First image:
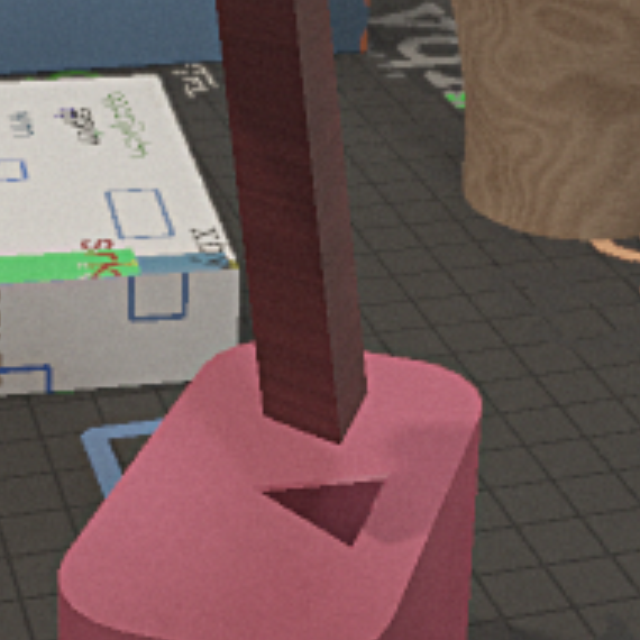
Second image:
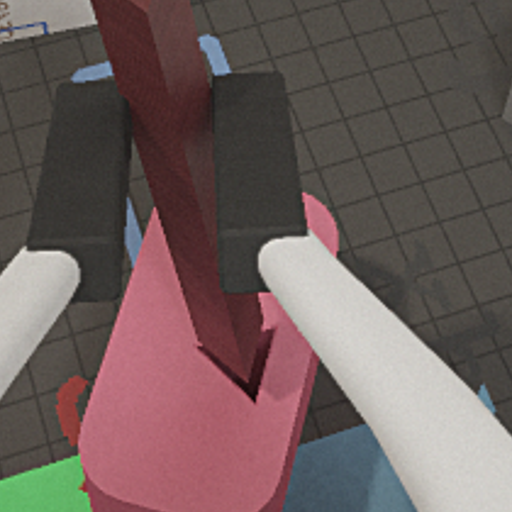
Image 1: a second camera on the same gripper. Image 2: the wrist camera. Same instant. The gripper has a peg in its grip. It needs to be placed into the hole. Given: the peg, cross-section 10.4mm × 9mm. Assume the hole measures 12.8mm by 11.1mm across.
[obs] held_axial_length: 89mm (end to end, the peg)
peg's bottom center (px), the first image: (324, 424)
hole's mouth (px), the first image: (332, 502)
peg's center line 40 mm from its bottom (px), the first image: (280, 14)
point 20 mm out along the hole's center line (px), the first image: (339, 314)
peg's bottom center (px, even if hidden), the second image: (237, 349)
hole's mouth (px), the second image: (242, 357)
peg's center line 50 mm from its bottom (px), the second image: (187, 169)
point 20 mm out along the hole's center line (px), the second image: (244, 303)
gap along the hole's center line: 10.0 mm
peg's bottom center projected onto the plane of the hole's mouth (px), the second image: (236, 375)
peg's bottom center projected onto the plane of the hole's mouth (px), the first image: (321, 517)

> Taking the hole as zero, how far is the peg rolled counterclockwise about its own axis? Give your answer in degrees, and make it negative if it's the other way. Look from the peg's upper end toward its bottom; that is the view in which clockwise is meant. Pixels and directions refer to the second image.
1

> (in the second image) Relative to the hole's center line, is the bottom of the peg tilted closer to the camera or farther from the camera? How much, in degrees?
closer, 3°

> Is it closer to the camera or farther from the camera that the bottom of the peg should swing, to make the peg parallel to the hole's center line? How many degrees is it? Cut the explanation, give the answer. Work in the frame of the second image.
farther, 3°

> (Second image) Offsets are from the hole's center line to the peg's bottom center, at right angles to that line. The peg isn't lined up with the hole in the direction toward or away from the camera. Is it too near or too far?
Too near

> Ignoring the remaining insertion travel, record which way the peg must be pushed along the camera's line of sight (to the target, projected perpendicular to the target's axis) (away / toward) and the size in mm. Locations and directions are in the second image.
Away, 2.9 mm

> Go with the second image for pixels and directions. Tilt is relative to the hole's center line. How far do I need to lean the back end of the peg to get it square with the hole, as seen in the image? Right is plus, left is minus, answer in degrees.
8°

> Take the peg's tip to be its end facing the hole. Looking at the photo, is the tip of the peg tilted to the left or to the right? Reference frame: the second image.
To the right.

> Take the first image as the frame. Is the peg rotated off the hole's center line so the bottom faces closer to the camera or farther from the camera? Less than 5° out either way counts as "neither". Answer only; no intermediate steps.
neither

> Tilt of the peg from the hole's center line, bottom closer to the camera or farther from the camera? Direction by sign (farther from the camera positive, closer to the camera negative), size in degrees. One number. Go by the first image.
-3

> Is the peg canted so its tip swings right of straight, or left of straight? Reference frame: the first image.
Right
